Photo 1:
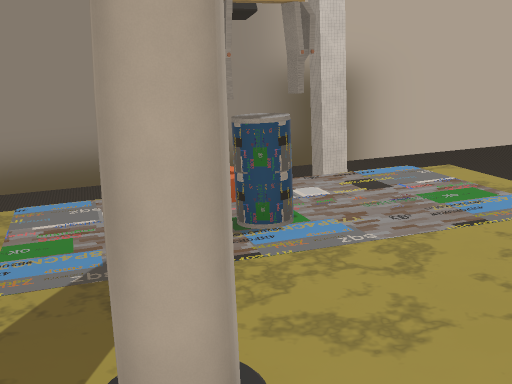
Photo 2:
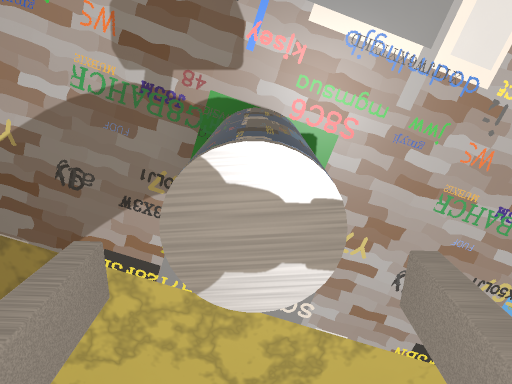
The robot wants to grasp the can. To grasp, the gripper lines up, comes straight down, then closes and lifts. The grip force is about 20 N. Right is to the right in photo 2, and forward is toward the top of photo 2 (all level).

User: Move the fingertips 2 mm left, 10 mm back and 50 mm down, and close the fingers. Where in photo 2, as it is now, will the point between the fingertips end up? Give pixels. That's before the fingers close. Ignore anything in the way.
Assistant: (252, 232)

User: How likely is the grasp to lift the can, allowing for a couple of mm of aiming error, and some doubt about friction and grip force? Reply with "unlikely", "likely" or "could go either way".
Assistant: likely

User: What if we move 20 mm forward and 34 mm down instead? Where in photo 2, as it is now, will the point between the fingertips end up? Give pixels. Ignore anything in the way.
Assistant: (256, 178)

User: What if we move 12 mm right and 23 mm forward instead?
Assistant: (299, 203)

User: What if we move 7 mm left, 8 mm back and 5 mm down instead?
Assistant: (234, 288)

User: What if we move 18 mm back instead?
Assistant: (255, 325)
